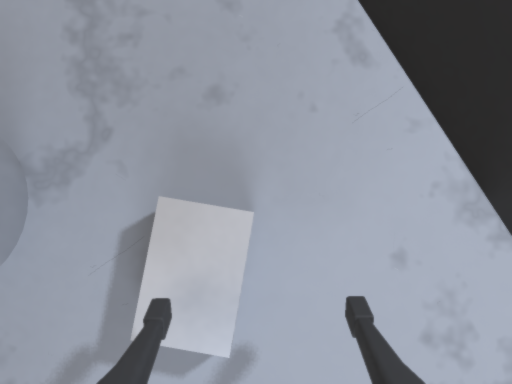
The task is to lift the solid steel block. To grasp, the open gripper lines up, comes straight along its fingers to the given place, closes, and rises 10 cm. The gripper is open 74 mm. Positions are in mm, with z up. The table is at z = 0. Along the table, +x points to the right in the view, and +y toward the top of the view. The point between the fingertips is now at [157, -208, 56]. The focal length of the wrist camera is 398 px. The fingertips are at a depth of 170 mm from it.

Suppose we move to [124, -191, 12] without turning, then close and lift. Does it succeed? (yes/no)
yes
